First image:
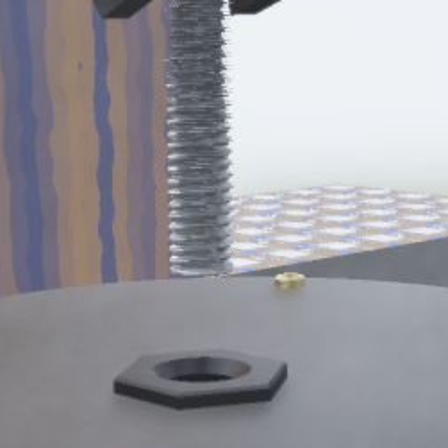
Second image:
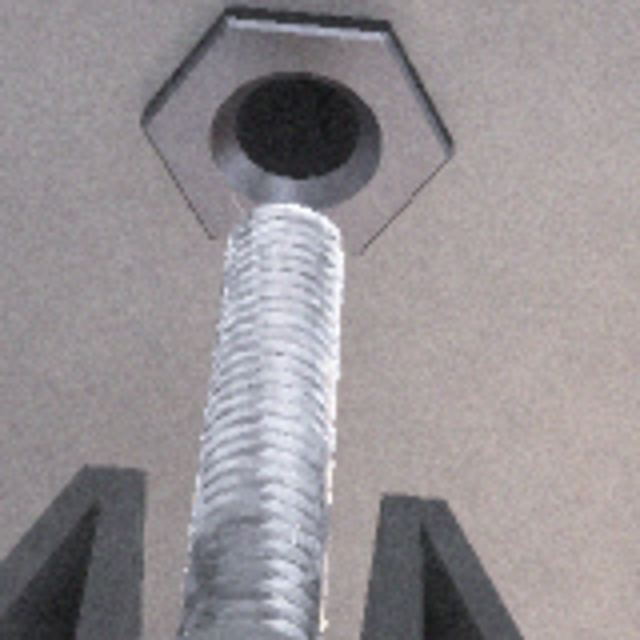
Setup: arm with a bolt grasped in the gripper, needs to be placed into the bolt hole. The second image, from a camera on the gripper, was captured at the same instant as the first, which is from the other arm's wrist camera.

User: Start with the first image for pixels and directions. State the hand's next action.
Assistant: It's lined up and straight, so push it straight in.
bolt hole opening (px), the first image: (201, 369)
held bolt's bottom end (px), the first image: (201, 271)
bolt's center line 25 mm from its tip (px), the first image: (199, 43)
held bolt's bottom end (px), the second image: (286, 246)
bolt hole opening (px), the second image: (296, 143)
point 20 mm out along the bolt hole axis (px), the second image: (278, 331)
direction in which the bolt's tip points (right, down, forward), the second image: [0.05, -0.47, 0.88]
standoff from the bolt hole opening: 12.1 mm
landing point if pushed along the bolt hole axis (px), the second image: (296, 138)
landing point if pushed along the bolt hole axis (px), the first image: (202, 370)
